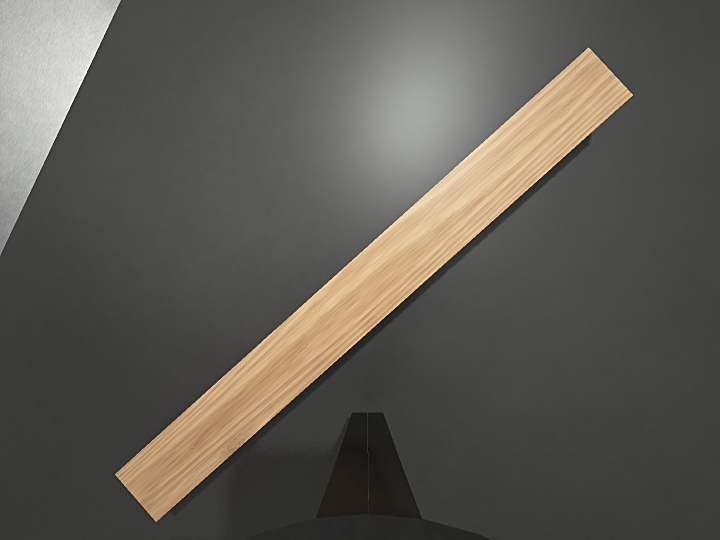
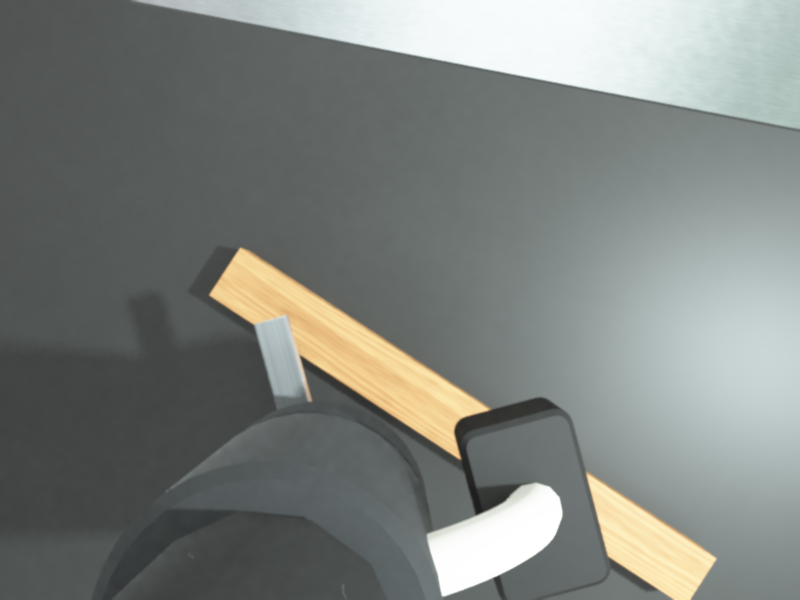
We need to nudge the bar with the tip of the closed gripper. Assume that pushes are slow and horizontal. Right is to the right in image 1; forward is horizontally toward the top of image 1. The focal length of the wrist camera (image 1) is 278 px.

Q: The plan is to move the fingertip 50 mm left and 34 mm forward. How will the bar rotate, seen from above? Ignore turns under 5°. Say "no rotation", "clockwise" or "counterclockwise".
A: clockwise
